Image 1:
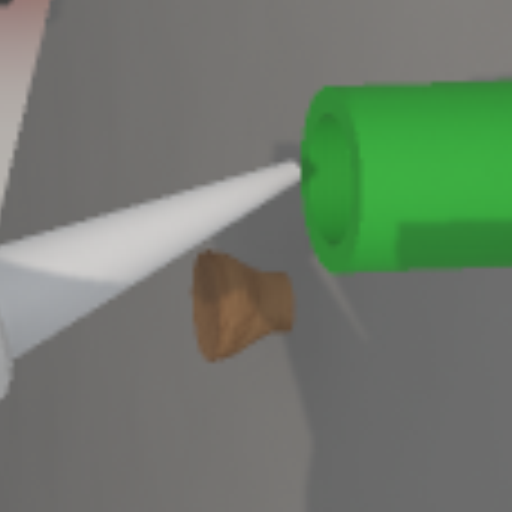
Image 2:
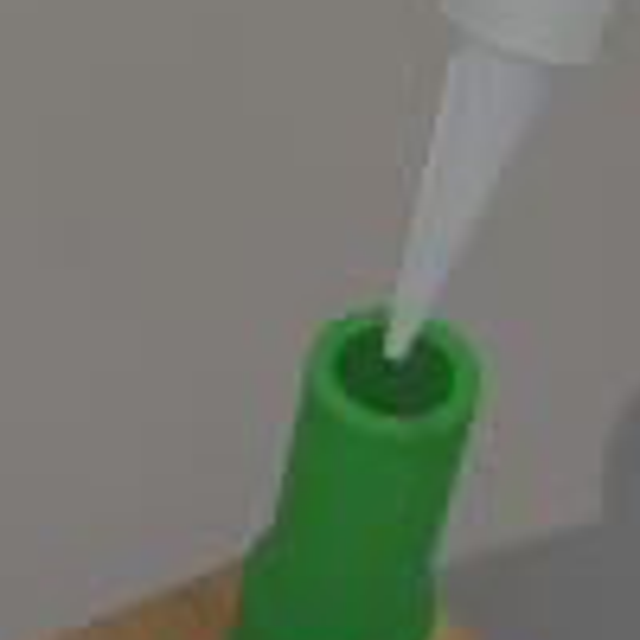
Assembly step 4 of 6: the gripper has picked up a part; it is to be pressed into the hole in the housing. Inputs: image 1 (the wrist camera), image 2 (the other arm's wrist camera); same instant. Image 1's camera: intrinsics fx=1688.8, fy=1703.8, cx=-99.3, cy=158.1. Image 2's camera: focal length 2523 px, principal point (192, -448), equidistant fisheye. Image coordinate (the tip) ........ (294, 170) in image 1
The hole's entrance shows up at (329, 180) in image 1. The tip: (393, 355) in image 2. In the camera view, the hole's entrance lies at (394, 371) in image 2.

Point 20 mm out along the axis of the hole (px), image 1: (114, 188)
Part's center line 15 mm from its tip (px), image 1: (157, 232)
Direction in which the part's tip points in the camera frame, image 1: [0.88, -0.36, 0.30]
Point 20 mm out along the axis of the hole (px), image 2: (429, 226)
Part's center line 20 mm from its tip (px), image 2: (462, 172)
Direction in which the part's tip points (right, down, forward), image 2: [-0.30, 0.94, 0.14]
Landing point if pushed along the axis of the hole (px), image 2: (387, 376)
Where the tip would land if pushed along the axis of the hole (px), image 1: (328, 169)

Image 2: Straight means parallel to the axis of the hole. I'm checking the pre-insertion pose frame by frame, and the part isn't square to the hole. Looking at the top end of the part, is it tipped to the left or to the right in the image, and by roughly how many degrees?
To the right, about 6.8°

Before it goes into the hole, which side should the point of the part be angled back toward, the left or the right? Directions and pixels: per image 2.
It should be angled back toward the right.

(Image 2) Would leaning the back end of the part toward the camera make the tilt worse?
No

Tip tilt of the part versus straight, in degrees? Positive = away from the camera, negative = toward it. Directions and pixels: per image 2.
-22.6°

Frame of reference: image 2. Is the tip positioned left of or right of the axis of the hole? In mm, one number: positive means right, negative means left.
-1

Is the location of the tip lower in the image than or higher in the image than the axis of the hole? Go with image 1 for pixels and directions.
Higher

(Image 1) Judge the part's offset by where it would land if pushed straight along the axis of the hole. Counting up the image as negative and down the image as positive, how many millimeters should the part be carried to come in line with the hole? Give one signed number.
+1 mm
